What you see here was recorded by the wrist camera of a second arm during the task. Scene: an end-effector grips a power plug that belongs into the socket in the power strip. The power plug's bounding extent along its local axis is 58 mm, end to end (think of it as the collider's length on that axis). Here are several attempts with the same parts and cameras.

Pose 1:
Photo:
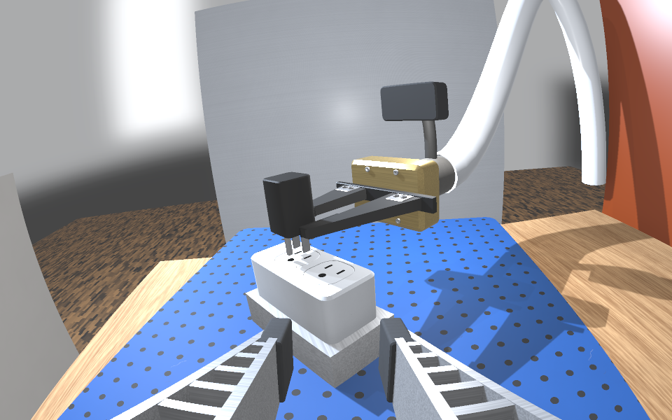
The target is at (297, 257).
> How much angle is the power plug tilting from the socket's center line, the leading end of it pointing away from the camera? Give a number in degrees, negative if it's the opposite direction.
0
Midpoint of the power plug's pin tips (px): (296, 251)
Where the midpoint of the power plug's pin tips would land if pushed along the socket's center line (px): (297, 257)
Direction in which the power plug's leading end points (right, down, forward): [0.09, 0.95, 0.30]

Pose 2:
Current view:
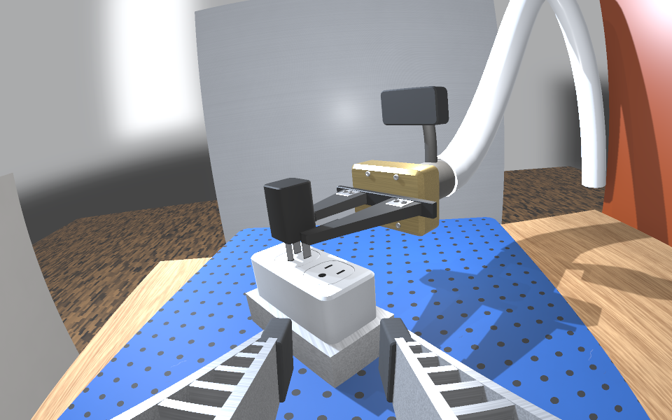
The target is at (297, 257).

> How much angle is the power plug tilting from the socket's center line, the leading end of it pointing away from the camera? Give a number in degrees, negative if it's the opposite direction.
0
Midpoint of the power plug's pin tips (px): (297, 256)
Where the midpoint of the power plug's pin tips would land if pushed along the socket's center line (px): (297, 257)
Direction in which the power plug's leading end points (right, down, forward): [0.09, 0.95, 0.30]

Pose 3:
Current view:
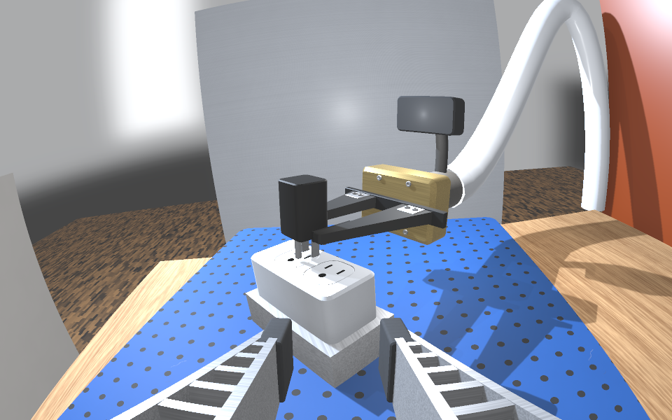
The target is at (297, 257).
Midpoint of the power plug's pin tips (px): (304, 255)
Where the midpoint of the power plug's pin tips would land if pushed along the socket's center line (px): (305, 258)
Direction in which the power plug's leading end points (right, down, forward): [0.00, 0.96, 0.30]

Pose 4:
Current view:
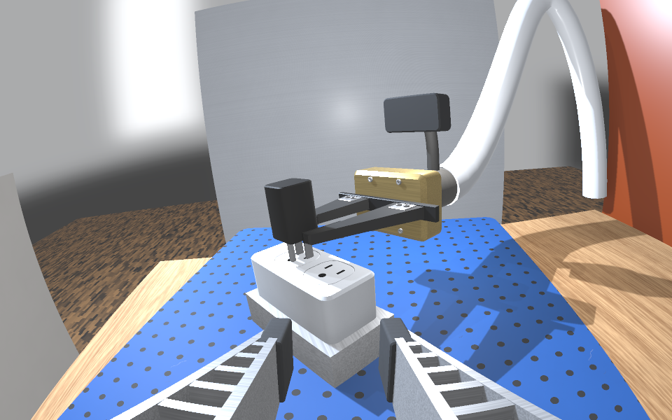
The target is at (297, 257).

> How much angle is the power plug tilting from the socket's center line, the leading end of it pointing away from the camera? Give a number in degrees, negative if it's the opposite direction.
-2
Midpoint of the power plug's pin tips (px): (299, 258)
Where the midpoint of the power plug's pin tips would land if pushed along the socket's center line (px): (299, 258)
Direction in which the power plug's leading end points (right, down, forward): [0.12, 0.96, 0.27]

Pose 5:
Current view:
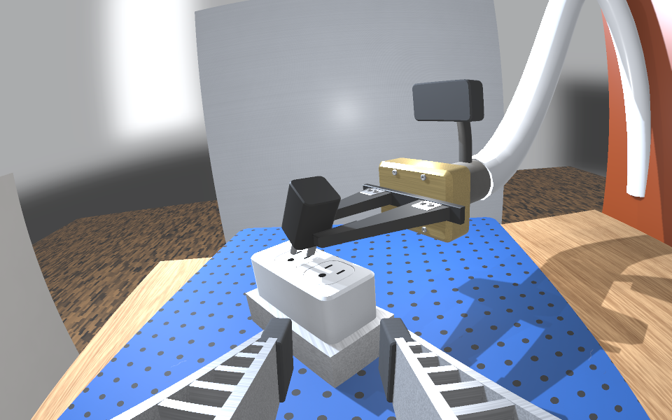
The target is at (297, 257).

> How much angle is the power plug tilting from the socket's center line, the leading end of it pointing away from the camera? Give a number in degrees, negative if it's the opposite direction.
26
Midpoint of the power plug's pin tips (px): (300, 250)
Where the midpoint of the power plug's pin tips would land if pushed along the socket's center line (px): (301, 258)
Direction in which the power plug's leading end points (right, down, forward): [-0.24, 0.75, 0.62]

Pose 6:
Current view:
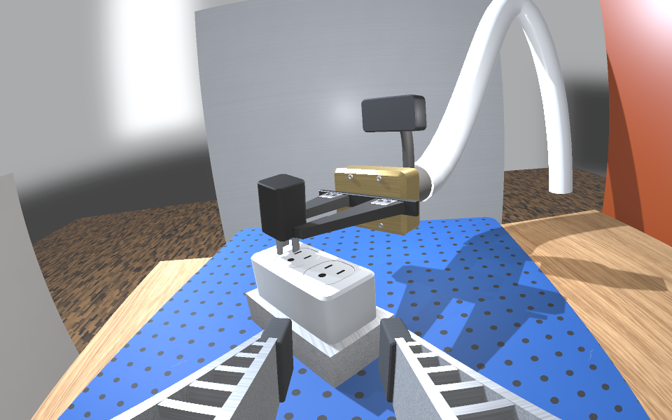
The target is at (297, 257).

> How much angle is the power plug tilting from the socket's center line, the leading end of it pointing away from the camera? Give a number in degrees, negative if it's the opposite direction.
8
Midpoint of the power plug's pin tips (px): (285, 250)
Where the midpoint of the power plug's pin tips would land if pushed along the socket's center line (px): (286, 253)
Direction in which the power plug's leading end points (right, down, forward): [0.00, 0.91, 0.41]

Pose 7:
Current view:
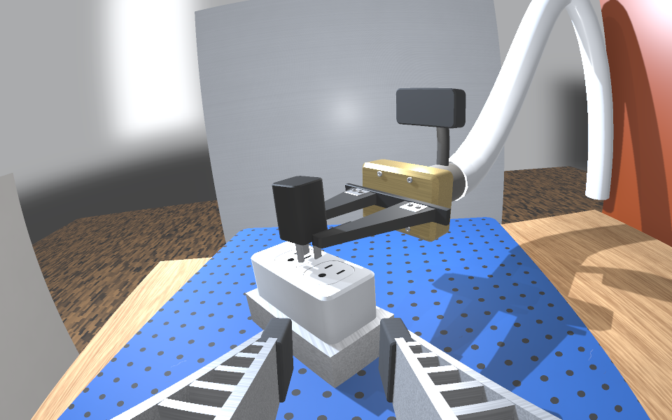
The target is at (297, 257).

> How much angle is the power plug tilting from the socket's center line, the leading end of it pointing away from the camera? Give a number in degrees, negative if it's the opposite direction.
0
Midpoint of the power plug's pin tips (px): (307, 258)
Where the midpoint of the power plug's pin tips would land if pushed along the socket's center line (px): (307, 262)
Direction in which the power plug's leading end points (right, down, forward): [0.09, 0.95, 0.30]

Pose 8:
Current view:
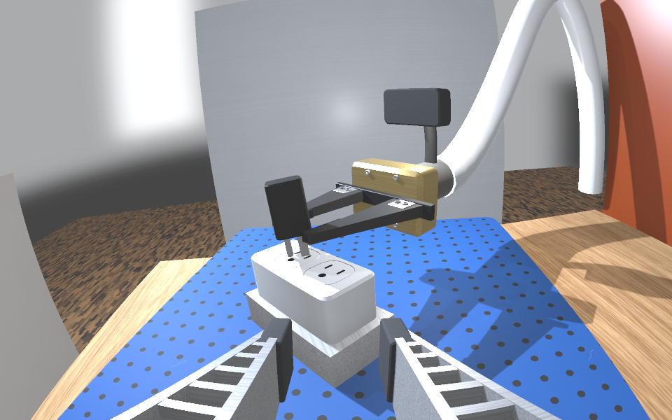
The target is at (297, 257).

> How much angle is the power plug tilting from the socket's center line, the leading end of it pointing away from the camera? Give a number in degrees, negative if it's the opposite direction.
-4
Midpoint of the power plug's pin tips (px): (298, 254)
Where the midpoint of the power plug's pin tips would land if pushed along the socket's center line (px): (298, 256)
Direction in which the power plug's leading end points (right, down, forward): [0.17, 0.96, 0.24]
